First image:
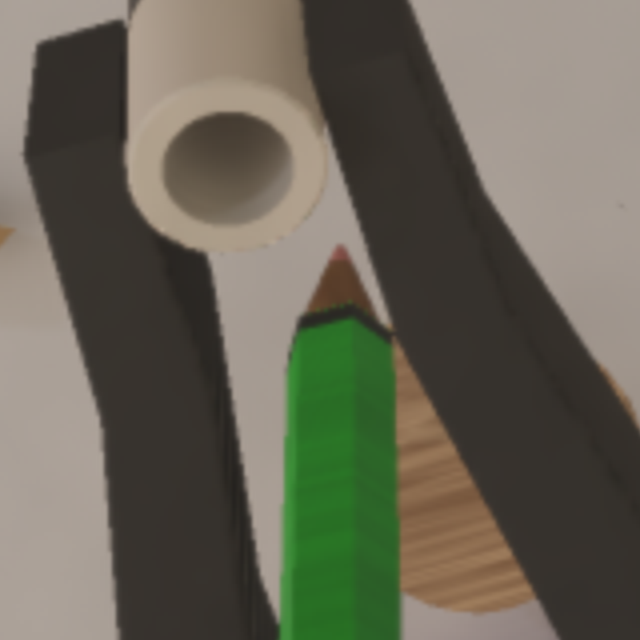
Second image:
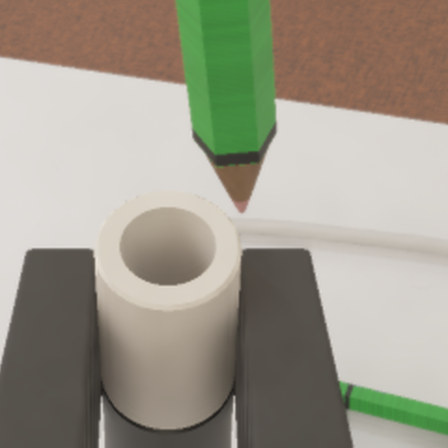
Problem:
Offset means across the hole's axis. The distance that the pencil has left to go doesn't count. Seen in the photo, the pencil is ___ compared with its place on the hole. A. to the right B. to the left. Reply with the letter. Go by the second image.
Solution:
A
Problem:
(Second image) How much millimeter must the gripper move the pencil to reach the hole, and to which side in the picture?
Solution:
7.7 mm to the left
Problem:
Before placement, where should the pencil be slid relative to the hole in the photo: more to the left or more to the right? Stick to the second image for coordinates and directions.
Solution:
It should be slid more to the left.
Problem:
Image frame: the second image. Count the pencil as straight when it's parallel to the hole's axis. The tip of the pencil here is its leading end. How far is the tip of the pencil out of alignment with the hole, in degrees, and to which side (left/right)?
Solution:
5 degrees, right
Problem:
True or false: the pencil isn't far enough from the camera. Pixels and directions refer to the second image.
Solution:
True
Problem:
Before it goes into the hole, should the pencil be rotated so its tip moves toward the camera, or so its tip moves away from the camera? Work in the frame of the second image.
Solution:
It should be rotated so its tip moves toward the camera.
